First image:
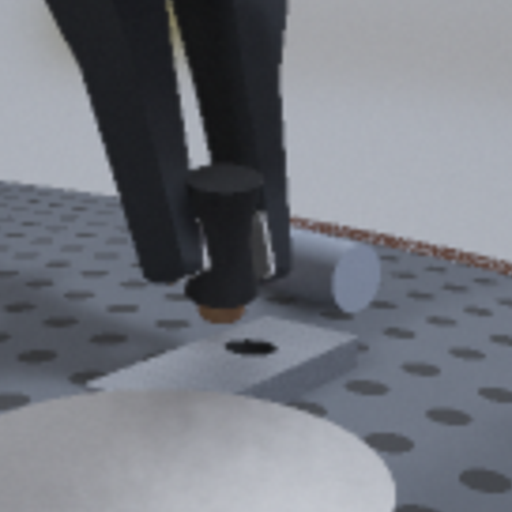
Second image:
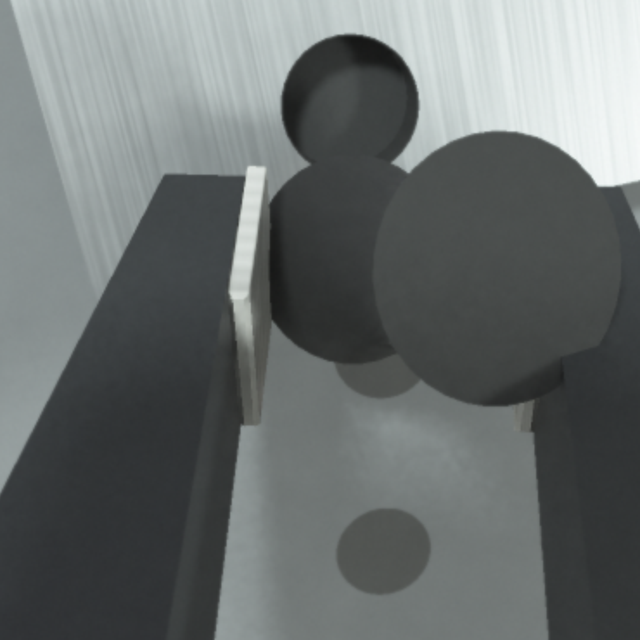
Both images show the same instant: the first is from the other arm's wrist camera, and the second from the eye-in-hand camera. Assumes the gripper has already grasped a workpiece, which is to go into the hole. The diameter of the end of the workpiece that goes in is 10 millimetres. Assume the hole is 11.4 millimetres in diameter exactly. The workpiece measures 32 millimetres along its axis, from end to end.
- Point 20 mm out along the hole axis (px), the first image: [254, 254]
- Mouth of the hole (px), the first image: [250, 347]
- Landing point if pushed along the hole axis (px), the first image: [220, 333]
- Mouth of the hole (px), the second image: [350, 106]
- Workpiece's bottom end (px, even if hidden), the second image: [332, 259]

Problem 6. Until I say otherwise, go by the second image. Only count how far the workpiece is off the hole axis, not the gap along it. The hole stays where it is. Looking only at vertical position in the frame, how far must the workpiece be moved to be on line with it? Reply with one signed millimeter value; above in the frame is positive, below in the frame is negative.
+11.5 mm

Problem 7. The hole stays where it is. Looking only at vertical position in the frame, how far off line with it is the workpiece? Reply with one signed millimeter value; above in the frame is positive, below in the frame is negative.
-11.5 mm
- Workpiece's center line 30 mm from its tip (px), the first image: [223, 186]
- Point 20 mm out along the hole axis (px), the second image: [392, 141]
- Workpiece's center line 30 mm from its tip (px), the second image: [488, 269]

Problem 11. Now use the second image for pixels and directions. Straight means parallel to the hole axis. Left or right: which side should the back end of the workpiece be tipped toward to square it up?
Left

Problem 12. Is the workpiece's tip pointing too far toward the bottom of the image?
Yes
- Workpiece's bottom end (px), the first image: [220, 313]
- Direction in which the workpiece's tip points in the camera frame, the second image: [-0.37, -0.14, 0.92]
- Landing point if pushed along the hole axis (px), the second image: [325, 246]

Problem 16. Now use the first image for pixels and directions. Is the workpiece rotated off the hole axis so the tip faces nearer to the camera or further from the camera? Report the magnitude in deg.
Further, 16 deg

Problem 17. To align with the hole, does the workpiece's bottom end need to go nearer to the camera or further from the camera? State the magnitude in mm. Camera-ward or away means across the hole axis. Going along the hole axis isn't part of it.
Nearer, 9.7 mm

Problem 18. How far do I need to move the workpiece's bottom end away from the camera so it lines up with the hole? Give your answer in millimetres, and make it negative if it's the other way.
-9.7
